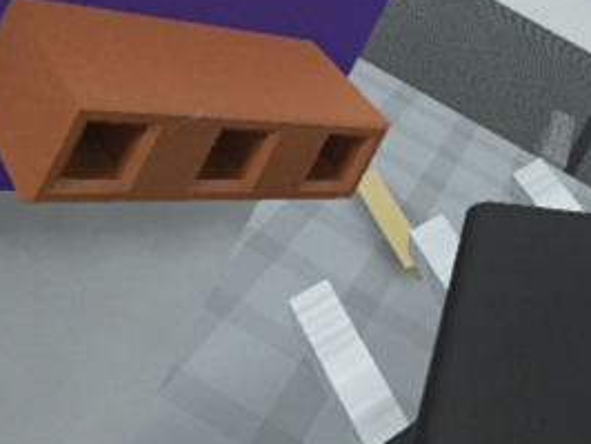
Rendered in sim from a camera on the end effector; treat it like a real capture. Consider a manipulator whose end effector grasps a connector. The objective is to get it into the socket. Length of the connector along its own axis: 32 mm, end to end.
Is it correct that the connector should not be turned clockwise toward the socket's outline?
No
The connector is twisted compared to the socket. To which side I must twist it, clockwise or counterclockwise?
Clockwise
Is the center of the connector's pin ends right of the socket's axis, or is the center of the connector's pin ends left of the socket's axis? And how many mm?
8.5 mm right
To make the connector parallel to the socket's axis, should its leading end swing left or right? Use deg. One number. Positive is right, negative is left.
-6
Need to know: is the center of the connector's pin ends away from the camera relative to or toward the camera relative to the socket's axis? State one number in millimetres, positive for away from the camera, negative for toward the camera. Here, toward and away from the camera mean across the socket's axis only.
+14.6
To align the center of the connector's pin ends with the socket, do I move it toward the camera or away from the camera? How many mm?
14.6 mm toward
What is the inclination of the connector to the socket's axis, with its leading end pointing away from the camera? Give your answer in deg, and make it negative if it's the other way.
-7
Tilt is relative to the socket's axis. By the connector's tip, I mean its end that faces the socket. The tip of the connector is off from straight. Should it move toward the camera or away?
away
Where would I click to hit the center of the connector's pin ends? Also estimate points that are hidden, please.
(424,233)
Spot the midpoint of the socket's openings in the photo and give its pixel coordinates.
(236,160)
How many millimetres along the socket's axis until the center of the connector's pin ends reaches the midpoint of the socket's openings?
9.7 mm
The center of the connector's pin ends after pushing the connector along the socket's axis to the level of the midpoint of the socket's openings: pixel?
(371,172)
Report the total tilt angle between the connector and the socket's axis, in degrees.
10
